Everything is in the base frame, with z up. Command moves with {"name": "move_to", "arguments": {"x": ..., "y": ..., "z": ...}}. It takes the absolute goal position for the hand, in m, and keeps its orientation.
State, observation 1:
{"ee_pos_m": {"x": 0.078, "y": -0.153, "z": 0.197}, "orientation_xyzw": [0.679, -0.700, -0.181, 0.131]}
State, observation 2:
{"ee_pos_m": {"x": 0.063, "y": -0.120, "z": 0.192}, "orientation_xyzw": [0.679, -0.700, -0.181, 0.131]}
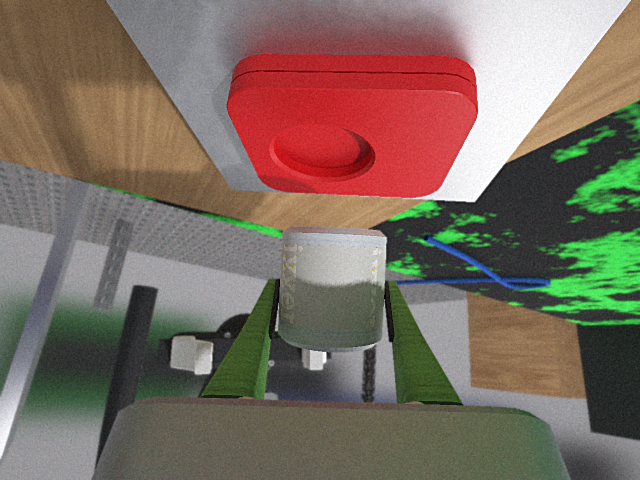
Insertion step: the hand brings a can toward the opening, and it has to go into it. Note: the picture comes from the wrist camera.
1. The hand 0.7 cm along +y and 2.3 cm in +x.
{"name": "move_to", "arguments": {"x": 0.086, "y": -0.113, "z": 0.192}}

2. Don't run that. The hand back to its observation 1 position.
{"name": "move_to", "arguments": {"x": 0.078, "y": -0.153, "z": 0.197}}

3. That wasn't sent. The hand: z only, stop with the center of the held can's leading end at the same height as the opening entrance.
{"name": "move_to", "arguments": {"x": 0.063, "y": -0.120, "z": 0.163}}
